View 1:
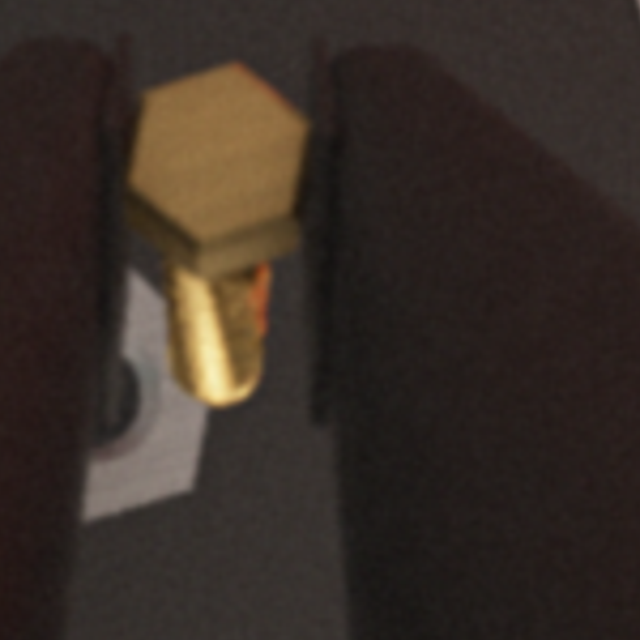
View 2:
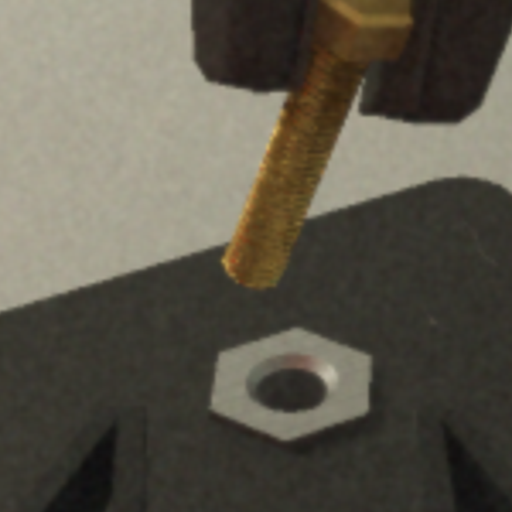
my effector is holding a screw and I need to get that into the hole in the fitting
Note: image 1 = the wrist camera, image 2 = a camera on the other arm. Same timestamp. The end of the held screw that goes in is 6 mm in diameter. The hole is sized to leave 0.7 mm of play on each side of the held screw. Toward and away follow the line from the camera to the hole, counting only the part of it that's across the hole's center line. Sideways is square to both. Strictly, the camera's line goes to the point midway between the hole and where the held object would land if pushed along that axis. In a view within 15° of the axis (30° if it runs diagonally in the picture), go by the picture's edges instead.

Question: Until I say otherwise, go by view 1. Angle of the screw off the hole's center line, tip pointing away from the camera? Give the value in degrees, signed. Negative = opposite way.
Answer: 12
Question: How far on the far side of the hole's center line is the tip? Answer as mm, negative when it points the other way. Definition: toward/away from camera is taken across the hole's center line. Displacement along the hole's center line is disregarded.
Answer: 3.0
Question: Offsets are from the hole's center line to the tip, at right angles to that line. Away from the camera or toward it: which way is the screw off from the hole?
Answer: away
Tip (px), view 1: (214, 359)
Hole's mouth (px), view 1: (93, 390)
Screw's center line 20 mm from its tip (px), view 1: (216, 248)
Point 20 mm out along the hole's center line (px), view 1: (187, 337)
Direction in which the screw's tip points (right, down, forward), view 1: [-0.02, 0.43, 0.90]
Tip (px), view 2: (251, 269)
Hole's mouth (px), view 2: (291, 382)
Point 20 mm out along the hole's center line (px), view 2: (286, 220)
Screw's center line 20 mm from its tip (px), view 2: (315, 110)
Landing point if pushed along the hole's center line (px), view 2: (257, 385)
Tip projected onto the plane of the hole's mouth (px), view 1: (144, 395)
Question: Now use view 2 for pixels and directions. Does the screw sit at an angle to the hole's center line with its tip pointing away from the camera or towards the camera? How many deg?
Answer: 6° away
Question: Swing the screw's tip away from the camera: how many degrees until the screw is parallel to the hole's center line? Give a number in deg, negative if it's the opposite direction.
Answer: -6
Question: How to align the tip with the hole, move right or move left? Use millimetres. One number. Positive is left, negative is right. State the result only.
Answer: -3.5
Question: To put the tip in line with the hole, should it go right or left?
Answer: Right
